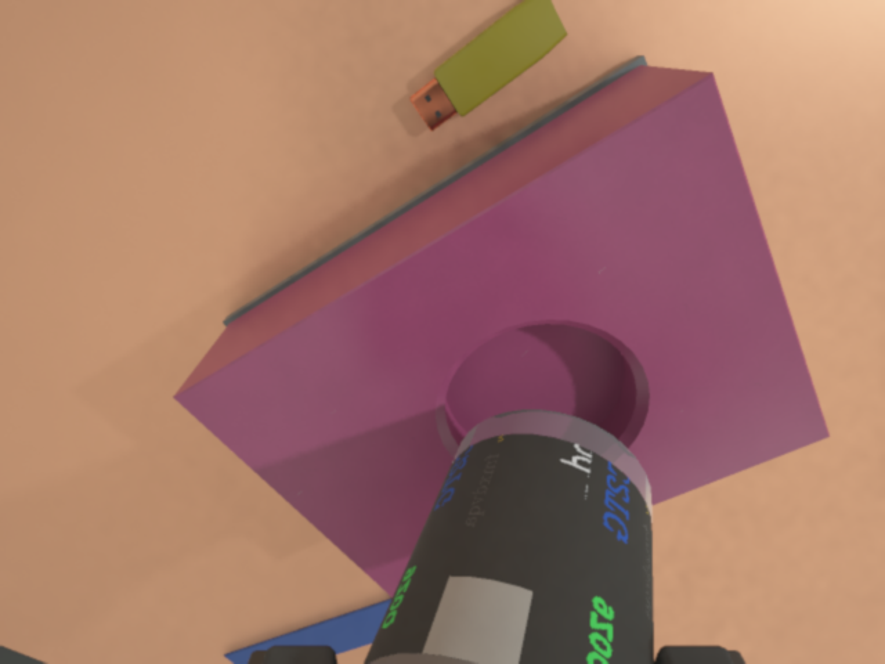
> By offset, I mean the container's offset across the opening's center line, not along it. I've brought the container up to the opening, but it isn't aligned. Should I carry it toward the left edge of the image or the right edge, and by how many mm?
The right edge, 1.9 mm
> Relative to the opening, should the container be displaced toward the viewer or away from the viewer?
Toward the viewer
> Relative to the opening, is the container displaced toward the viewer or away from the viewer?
Away from the viewer
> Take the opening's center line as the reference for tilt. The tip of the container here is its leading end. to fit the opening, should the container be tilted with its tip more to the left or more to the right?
left
